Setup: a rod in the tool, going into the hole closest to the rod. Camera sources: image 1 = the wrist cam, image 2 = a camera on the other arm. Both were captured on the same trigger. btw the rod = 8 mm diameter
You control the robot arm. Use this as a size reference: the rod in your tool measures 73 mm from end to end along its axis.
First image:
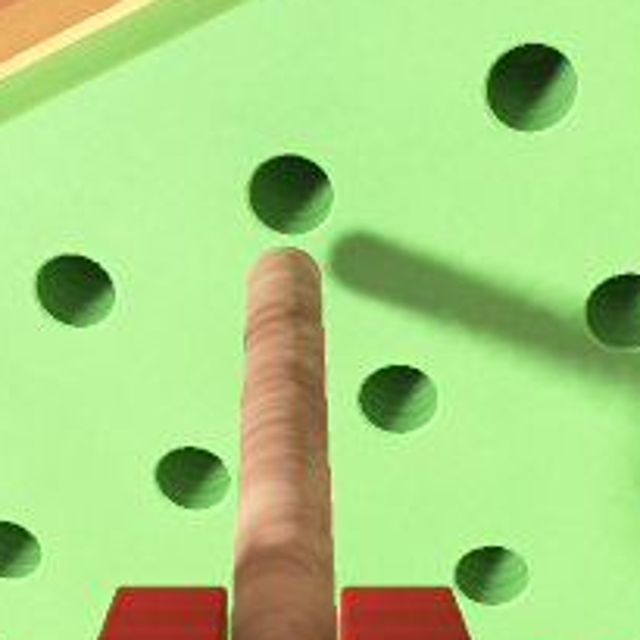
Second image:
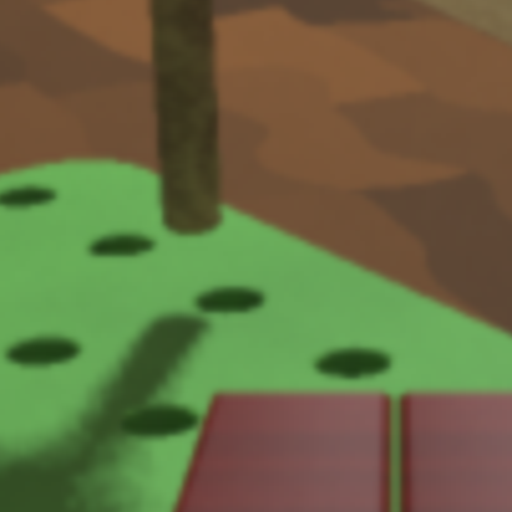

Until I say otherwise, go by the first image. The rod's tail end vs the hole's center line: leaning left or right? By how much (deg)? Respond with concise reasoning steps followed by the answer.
Tip at [284, 278]
50 mm back along its center line: [284, 557]
If it were straight, that would be at [217, 553]
The difference has a component of 65.2 px right
At about 12.57 px/mm, that's 65.2 / 12.57 = 5.2 mm
Its tail end leans asin(5.2 / 50) = 6° that way, so its tip points left
Answer: 6° right
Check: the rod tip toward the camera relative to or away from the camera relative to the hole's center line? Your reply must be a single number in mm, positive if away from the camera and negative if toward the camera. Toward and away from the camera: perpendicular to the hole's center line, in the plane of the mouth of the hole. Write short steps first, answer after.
The first image: tip at [284, 278], hole at [290, 197]
The second image: tip at [192, 223], hole at [229, 299]
Let g be the gap along the axis, d the offset away from the first image's camera, and s the offset to the right in the first image
s ≈ 1.4 mm
In the first image it looks 8.3 mm out along the axis: 0.4 g + 0.92 d - 0.01 s = 8.3
In the second image it looks 10.1 mm out along the axis: 0.94 g + 0.05 d - 0.35 s = 10.1
Solving: g = 11.0 mm, d = 4.2 mm
Answer: +4.2
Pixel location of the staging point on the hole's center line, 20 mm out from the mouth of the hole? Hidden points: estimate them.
[270, 276]
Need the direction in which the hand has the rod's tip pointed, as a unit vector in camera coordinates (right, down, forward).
[0.00, -0.57, 0.82]
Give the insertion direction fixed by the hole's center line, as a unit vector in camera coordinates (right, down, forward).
[0.11, -0.57, 0.82]
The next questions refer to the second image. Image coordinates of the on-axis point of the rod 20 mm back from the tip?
[185, 81]
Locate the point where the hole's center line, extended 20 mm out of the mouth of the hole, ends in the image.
[222, 155]
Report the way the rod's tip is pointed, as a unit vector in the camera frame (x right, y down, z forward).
[0.01, 0.89, 0.45]
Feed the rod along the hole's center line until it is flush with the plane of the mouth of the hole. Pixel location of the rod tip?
[196, 303]
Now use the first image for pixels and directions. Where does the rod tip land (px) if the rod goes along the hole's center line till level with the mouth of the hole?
[294, 234]
